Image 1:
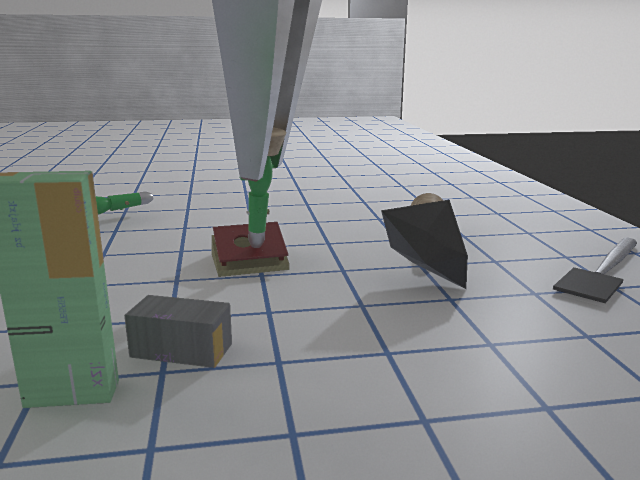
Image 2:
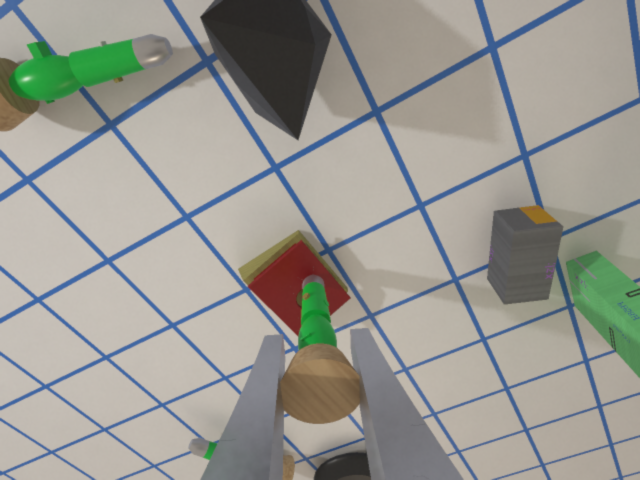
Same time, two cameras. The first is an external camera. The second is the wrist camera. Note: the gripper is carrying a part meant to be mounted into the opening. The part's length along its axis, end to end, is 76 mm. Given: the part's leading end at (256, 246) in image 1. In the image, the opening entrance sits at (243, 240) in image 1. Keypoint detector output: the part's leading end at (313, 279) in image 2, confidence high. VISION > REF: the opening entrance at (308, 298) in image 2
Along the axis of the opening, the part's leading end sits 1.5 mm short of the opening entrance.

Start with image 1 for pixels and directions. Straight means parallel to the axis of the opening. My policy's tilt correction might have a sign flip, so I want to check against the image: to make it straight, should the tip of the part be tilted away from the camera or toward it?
The tip should be tilted away from the camera.
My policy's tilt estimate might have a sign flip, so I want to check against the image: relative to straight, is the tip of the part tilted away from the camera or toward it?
The tip is tilted toward the camera.
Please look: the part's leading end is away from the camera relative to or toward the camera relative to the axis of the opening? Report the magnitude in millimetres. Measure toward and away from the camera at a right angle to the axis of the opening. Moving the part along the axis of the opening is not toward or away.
6.8 mm toward
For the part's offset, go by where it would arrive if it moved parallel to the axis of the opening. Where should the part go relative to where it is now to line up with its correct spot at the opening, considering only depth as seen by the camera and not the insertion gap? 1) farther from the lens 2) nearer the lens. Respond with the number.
1
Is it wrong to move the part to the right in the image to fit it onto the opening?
Yes
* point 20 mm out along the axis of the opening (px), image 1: (243, 216)
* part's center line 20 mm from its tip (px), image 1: (257, 217)
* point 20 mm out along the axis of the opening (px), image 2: (319, 316)
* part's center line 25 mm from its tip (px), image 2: (315, 307)
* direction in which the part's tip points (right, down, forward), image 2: [-0.05, -0.41, 0.91]
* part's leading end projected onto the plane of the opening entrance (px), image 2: (312, 278)
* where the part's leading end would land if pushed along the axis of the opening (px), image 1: (255, 247)
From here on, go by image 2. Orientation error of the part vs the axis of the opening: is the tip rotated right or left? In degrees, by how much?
15° right
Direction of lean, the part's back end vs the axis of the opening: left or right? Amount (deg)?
15° left
